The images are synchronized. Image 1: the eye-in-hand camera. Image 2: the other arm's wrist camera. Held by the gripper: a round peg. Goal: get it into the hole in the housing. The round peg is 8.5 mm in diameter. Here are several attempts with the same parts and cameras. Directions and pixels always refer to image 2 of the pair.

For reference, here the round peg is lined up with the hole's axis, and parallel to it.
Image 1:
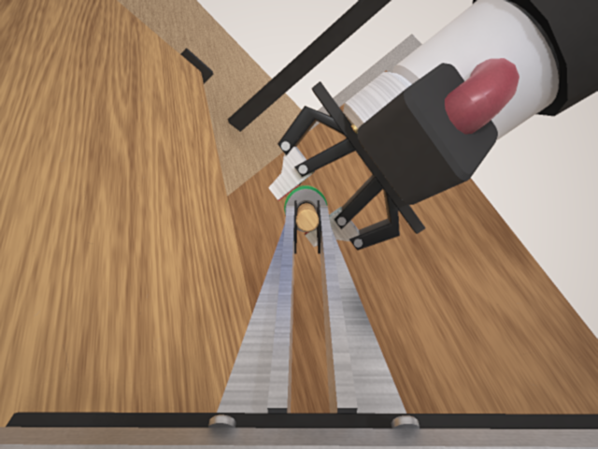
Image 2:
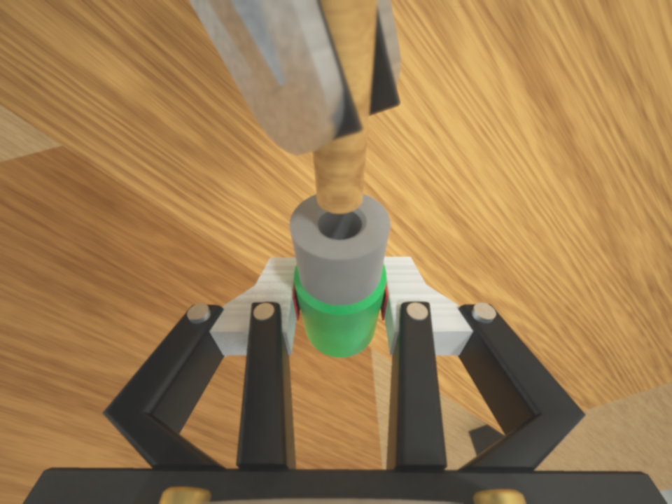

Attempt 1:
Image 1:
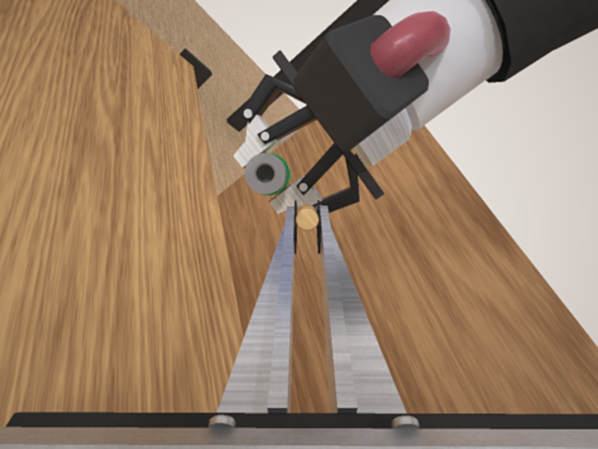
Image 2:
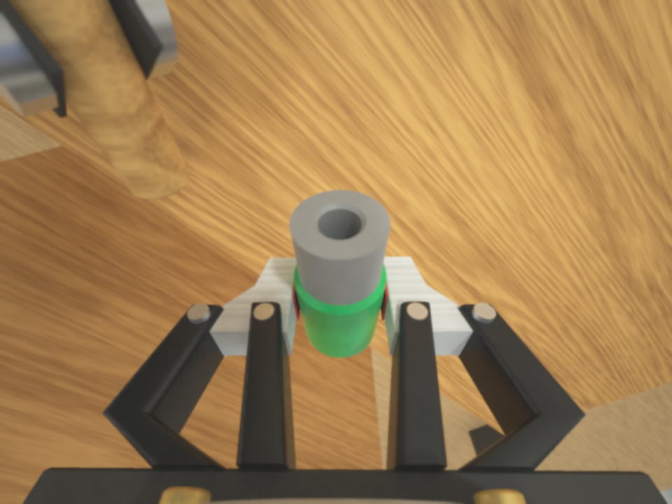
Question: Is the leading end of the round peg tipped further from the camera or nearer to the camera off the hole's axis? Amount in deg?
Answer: Further, 0.3°
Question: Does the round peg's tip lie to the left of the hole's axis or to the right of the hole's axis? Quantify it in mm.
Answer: Left, 27.5 mm
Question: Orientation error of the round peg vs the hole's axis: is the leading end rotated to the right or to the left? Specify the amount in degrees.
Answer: Left, 0.6°
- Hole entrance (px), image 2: [339, 220]
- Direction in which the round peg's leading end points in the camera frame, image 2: [0.00, 0.65, 0.76]

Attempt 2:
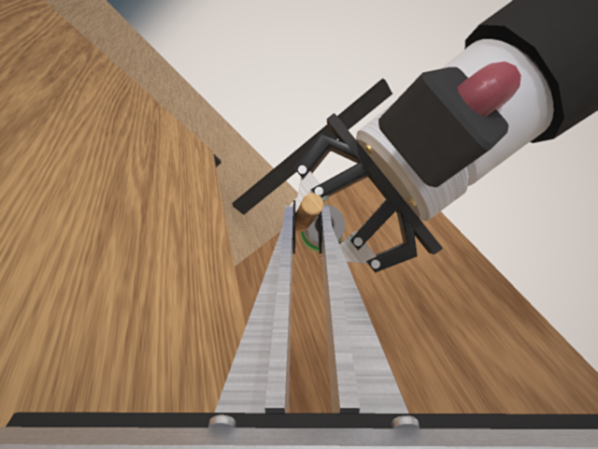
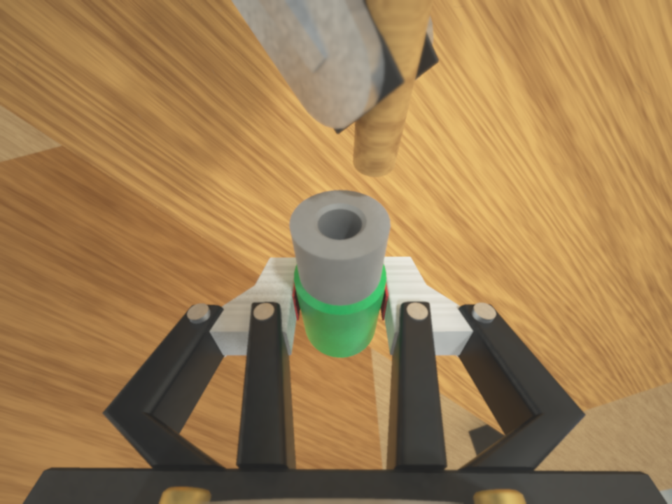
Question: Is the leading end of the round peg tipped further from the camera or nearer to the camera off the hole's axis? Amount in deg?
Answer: Further, 11.1°
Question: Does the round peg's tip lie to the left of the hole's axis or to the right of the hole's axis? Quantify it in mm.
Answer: Right, 6.2 mm
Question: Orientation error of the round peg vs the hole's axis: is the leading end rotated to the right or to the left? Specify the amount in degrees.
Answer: Left, 1.2°
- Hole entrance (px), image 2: [339, 220]
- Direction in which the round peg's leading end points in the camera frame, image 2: [0.01, 0.49, 0.87]

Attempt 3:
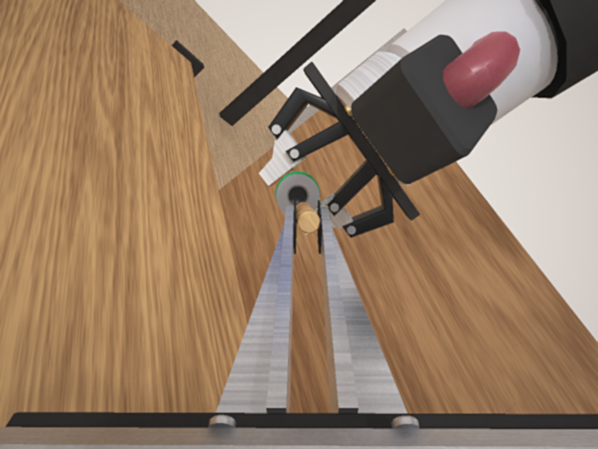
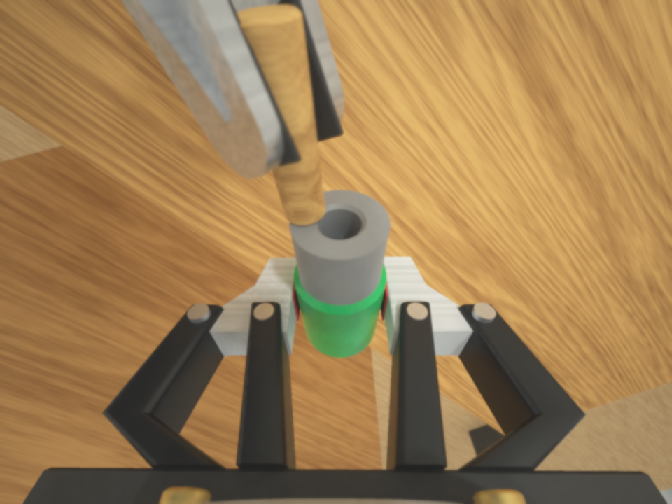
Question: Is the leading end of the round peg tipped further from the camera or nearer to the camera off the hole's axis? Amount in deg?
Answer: Further, 0.9°
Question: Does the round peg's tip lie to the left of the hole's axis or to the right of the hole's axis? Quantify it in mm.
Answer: Left, 6.9 mm
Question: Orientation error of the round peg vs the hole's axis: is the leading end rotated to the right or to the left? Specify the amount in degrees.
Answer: Right, 2.8°
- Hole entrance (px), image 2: [339, 220]
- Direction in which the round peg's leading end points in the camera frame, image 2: [0.06, 0.63, 0.77]

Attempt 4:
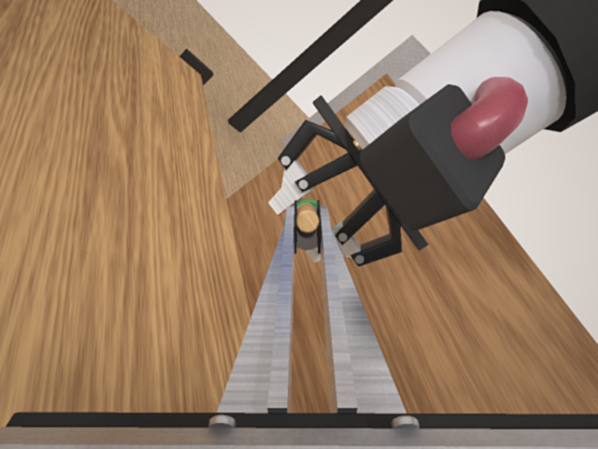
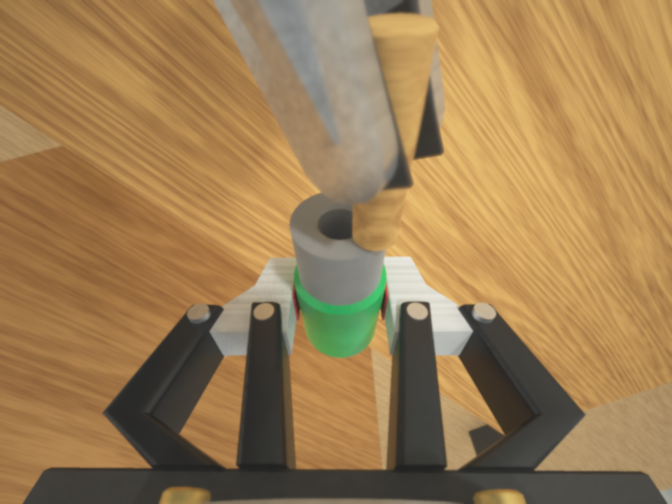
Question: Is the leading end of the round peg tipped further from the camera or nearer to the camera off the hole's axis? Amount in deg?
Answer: Nearer, 0.2°
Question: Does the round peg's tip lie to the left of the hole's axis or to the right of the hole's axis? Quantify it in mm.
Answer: Right, 7.0 mm
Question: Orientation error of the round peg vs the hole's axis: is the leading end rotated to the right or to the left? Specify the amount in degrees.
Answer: Right, 1.3°
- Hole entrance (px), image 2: [339, 220]
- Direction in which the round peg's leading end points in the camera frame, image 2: [0.04, 0.65, 0.76]

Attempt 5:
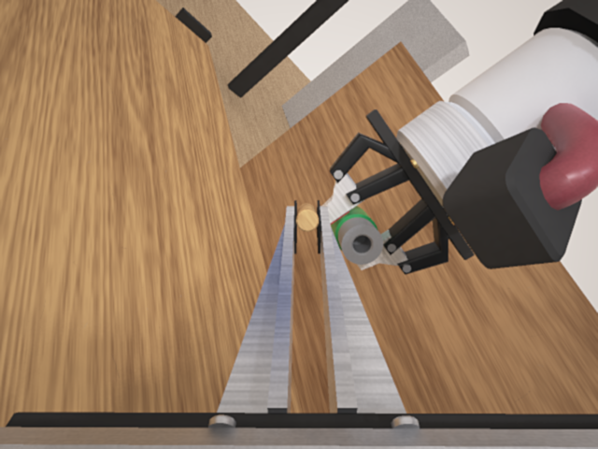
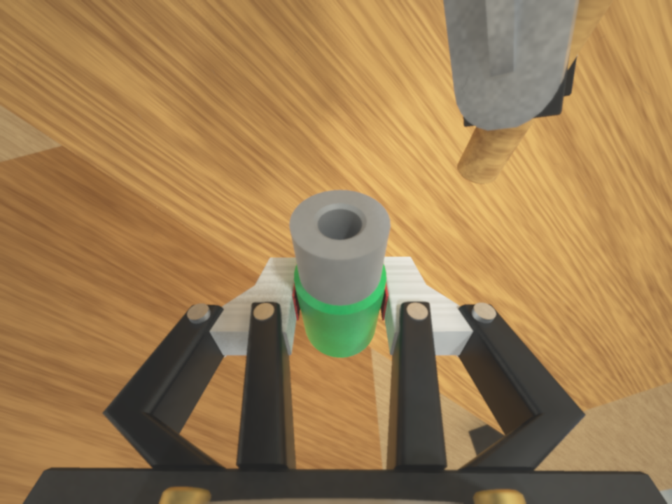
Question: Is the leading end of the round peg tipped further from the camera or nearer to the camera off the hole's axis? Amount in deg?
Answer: Further, 1.7°
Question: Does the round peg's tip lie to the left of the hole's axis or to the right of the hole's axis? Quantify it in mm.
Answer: Right, 24.9 mm
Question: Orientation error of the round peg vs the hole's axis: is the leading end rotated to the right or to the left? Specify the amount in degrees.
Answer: Left, 5.5°
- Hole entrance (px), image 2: [339, 220]
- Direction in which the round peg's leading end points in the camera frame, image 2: [-0.07, 0.60, 0.80]
